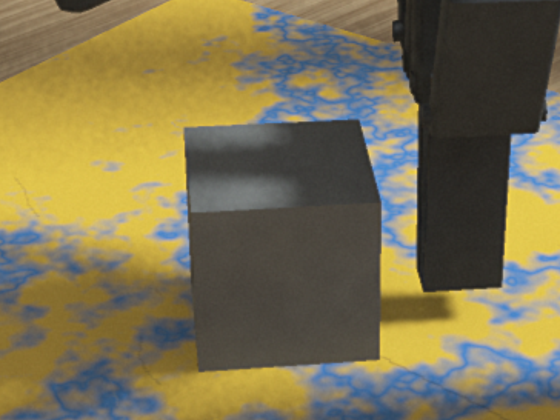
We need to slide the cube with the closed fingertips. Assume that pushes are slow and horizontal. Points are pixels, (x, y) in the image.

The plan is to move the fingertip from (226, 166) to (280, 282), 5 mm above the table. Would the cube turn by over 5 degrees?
No.
